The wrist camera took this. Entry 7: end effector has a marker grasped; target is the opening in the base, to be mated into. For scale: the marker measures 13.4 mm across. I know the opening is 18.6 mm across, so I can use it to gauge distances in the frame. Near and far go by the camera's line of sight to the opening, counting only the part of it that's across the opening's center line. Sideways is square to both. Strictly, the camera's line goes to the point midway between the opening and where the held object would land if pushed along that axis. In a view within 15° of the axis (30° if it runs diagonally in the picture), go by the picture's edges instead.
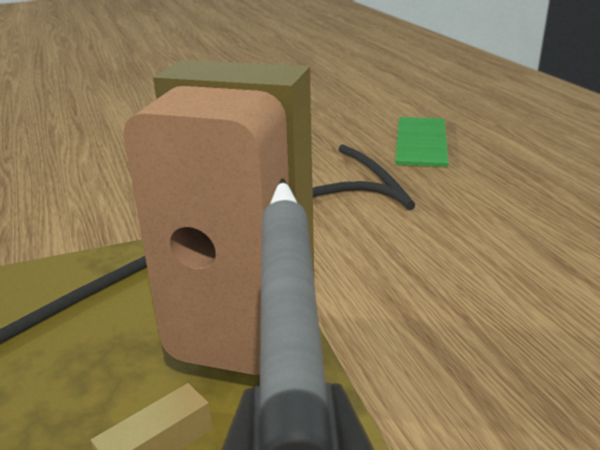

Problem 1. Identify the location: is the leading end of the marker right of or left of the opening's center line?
Right
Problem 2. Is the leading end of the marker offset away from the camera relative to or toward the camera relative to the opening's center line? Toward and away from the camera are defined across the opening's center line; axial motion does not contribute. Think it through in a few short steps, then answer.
Leading end at (282, 179), opening at (192, 248)
Gap along the axis ≈ 0.4 mm
Pushed straight in, it lands at (282, 179)
Its miss has a component of 108.9 px toward the camera
Scale that way ≈ 2.27 px/mm
Offset = 108.9 / 2.27 = 48.0 mm
Answer: Toward
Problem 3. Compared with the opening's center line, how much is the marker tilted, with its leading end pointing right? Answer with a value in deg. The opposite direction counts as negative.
-15
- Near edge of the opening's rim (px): (204, 232)
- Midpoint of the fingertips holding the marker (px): (293, 392)
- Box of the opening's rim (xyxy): [169, 226, 215, 269]
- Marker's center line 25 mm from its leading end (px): (284, 217)
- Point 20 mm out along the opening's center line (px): (168, 278)
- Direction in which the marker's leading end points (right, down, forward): [-0.05, -0.51, 0.86]
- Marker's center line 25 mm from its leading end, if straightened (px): (257, 215)
